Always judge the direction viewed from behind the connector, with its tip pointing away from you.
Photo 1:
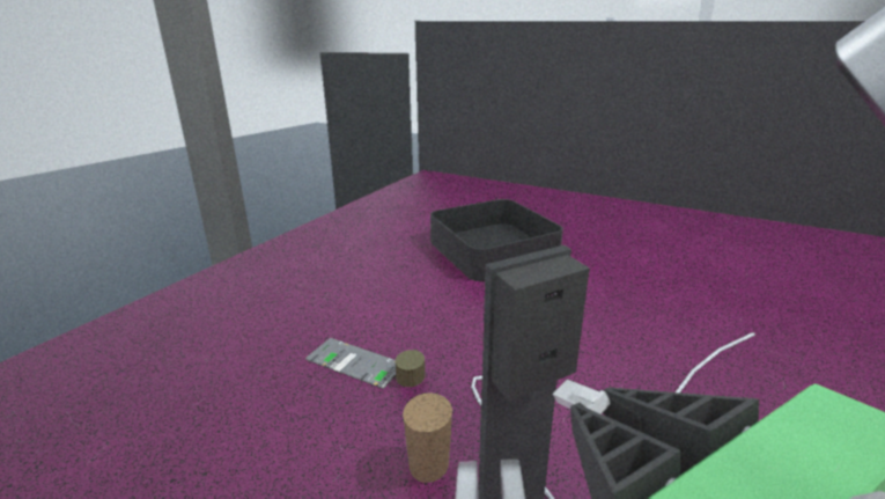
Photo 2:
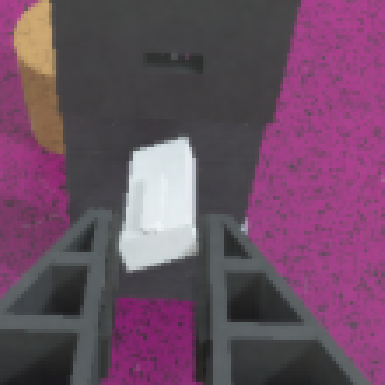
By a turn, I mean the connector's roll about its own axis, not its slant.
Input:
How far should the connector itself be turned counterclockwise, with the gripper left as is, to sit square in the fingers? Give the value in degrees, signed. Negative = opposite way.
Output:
-20

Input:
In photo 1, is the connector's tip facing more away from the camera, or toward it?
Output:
Away
